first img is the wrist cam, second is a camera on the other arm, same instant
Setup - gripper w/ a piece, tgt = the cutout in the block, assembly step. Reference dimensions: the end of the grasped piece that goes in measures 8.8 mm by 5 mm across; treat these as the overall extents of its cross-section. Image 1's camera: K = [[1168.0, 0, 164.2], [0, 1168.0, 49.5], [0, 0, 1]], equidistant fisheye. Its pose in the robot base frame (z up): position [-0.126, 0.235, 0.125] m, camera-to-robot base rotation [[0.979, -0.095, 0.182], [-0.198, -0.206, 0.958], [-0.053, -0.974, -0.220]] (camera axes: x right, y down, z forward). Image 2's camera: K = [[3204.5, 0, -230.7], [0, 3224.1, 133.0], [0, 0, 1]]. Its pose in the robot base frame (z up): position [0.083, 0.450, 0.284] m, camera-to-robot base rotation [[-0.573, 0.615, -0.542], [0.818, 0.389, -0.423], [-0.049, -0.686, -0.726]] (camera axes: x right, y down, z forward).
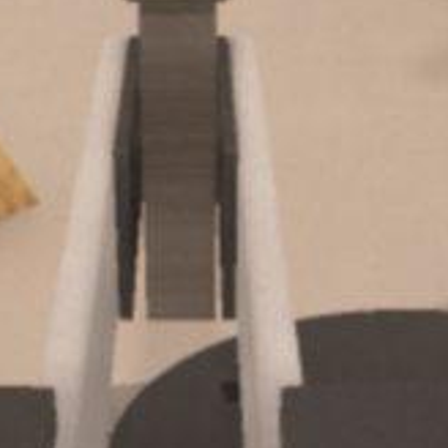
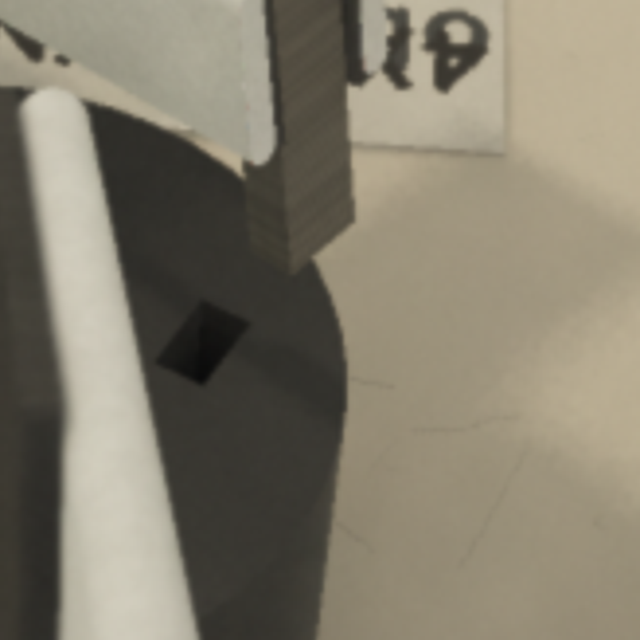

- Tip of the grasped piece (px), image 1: (181,310)
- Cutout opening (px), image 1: (257,387)
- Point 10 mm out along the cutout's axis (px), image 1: (255,318)
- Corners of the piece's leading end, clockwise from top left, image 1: (147,300), (214,299), (215,321), (146,321)
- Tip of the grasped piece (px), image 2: (303,236)
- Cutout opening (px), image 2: (202,342)
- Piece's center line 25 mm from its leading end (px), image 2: (286,32)
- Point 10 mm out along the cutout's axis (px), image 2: (207,272)
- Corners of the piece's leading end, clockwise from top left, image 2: (250,250), (314,197), (355,221), (292,275)
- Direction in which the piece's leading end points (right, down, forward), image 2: [0.17, 0.73, 0.66]
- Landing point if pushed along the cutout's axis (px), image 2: (295,307)
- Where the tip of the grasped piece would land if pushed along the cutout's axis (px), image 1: (184,378)

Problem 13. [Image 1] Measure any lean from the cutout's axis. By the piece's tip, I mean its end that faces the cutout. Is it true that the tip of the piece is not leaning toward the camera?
Yes

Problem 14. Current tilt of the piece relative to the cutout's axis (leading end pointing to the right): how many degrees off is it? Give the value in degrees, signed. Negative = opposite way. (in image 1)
-2

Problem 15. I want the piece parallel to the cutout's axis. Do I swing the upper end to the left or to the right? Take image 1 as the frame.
Left

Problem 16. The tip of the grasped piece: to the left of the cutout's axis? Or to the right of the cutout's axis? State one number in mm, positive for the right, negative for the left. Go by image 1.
-9.4

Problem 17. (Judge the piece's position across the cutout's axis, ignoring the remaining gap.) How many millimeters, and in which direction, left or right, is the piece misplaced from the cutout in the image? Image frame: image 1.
9.4 mm, left

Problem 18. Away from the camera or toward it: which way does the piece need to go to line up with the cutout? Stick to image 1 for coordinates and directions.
toward

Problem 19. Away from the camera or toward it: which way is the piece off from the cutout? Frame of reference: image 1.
away

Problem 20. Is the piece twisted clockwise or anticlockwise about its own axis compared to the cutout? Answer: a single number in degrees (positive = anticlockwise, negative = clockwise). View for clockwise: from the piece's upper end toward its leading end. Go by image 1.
-13

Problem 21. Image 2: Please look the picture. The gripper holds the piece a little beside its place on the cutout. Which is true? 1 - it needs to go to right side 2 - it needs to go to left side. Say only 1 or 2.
2
